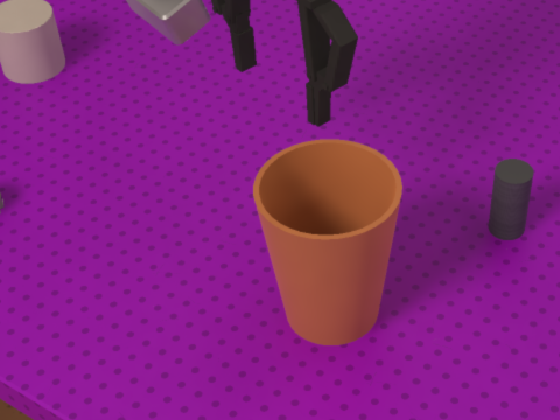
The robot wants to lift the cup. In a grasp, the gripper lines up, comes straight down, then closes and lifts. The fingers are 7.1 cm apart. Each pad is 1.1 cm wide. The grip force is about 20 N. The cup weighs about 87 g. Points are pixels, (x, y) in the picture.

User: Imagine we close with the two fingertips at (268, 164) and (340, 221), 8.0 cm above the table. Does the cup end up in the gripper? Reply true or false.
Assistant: true
